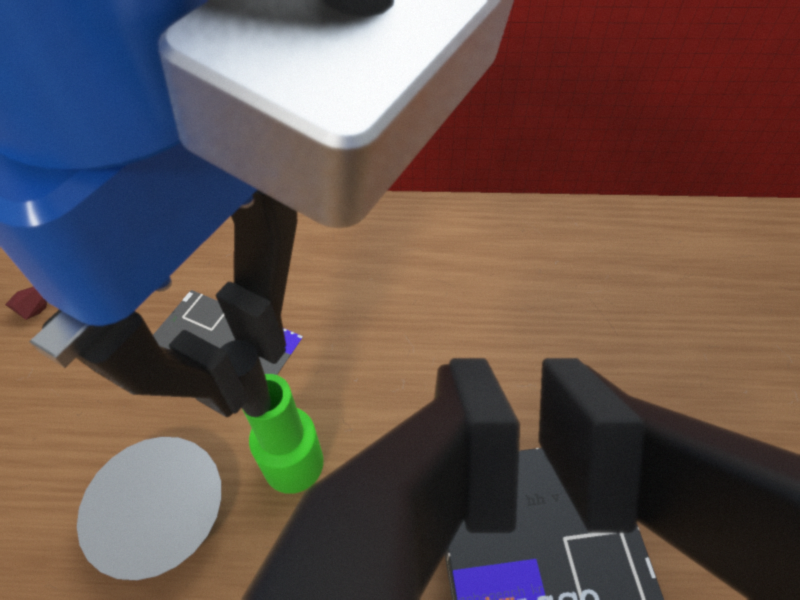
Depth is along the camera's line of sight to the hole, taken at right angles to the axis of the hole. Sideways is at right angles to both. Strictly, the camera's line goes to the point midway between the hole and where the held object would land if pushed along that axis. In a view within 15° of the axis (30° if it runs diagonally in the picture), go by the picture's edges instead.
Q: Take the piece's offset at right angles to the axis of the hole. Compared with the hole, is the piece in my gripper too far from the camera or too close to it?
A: It's too close to the camera.

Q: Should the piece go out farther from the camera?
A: Yes

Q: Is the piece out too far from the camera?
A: No

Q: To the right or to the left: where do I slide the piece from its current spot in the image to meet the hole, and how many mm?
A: To the right, 4.6 mm

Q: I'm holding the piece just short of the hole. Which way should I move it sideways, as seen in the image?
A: Right.

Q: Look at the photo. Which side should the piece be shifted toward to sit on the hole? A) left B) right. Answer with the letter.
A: B
